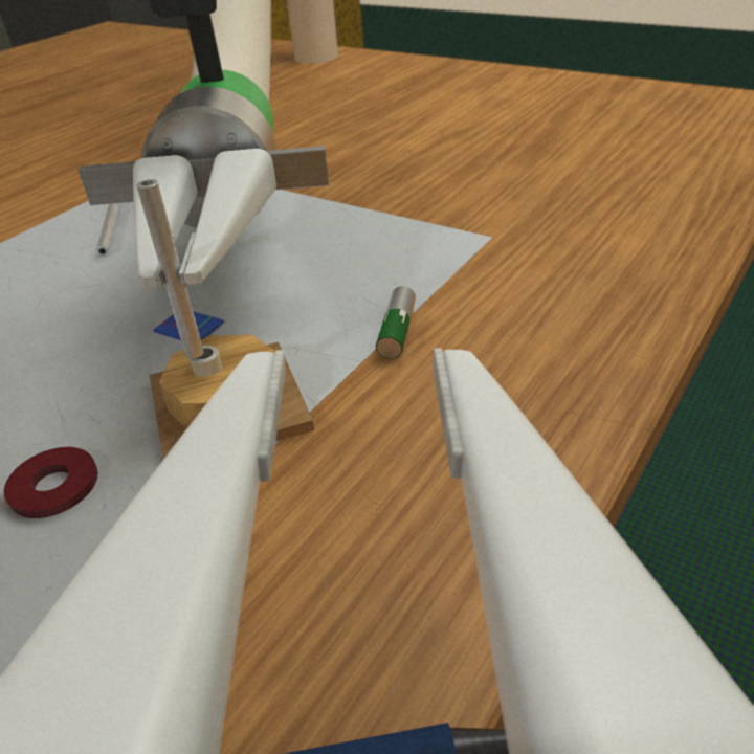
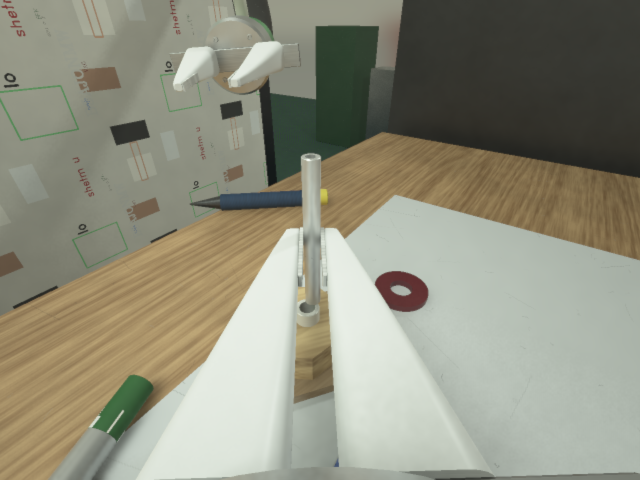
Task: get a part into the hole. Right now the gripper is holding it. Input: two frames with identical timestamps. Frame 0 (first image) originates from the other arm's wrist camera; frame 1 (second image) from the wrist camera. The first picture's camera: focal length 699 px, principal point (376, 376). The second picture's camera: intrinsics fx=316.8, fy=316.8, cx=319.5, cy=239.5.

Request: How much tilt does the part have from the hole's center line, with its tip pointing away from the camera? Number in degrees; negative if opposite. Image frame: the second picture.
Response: 0

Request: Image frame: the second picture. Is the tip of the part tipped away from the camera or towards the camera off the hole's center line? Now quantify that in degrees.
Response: 0 degrees

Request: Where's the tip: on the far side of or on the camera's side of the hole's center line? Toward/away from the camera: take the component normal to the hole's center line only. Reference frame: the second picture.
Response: Far side

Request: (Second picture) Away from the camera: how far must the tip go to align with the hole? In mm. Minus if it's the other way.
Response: -3
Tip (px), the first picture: (194, 353)
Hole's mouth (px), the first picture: (203, 353)
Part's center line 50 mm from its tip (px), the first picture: (167, 255)
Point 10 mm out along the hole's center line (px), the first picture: (198, 335)
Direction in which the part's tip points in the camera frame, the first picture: [0.06, 0.78, 0.62]
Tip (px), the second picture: (312, 299)
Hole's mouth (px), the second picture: (307, 307)
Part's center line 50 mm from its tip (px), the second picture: (311, 222)
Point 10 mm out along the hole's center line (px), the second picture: (306, 293)
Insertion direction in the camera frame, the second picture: [0.00, 0.83, 0.56]
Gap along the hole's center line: 3 mm
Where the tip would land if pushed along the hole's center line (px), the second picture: (312, 303)
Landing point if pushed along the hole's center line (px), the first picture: (195, 357)
